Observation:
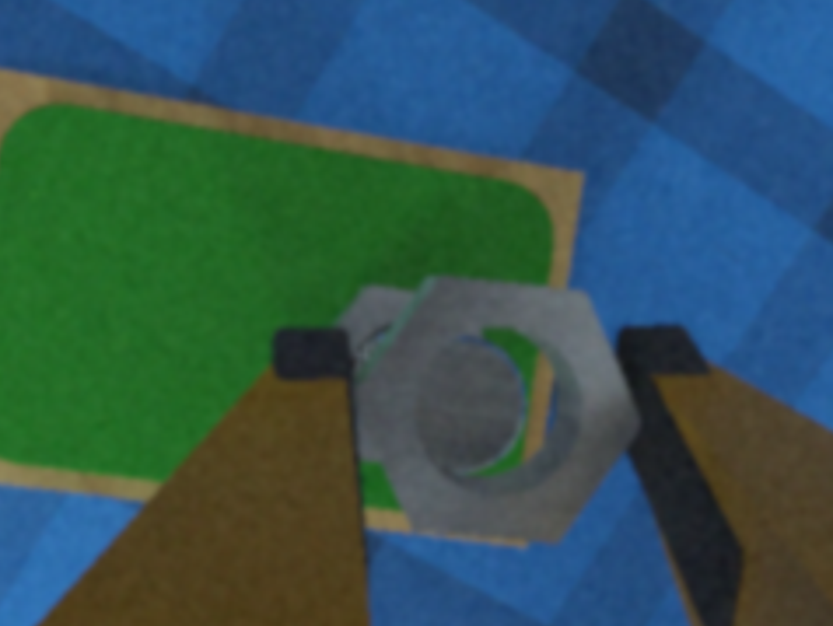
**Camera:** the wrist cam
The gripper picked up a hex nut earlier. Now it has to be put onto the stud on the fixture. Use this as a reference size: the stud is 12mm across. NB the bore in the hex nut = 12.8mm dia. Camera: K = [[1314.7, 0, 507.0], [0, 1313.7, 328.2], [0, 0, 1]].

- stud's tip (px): [458, 405]
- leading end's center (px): [481, 399]
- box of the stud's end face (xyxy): [389, 336, 526, 474]
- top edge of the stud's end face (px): [458, 336]
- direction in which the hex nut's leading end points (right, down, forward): [-0.16, -0.03, 0.99]
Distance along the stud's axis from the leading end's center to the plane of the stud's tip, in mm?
Hard to tell from nearly end-on: roughly 0 to 11 mm. A side view would settle it.
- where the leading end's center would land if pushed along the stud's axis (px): [479, 398]
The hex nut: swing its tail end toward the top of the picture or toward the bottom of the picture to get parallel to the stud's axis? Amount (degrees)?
up, 1°
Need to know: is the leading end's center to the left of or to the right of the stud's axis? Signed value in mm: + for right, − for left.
1.8
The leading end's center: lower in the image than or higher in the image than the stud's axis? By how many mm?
higher, 0.5 mm
